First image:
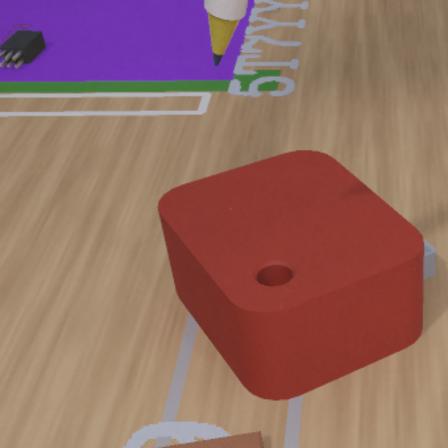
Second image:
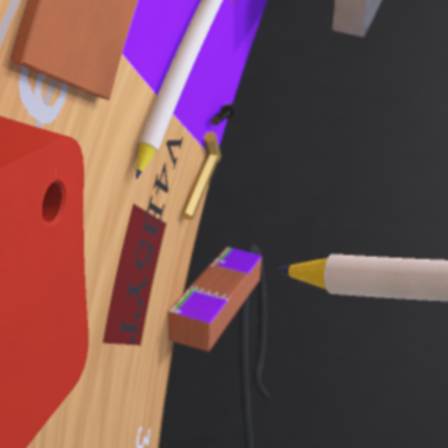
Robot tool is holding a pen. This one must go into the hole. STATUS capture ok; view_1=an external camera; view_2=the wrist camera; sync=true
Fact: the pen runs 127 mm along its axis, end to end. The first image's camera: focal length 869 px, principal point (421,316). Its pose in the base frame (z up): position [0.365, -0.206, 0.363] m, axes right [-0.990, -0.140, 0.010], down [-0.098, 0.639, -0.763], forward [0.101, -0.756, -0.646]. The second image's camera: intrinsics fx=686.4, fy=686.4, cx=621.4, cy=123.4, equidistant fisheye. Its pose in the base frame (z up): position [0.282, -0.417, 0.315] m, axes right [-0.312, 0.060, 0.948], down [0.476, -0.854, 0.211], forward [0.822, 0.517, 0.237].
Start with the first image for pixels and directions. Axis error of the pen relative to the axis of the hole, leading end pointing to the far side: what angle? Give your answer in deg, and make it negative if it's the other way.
+10
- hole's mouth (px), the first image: (274,273)
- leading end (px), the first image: (216,64)
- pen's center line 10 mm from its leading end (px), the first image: (222,24)
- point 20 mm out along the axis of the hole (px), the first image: (266,208)
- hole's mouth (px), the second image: (54,203)
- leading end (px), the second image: (278,269)
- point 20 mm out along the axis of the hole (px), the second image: (123,224)
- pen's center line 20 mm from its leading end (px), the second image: (358,275)
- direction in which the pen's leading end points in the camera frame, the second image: [-1.00, -0.01, -0.01]
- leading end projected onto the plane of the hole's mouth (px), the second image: (66,210)
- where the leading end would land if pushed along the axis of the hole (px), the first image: (247,273)

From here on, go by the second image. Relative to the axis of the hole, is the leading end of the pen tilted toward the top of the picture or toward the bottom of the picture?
down
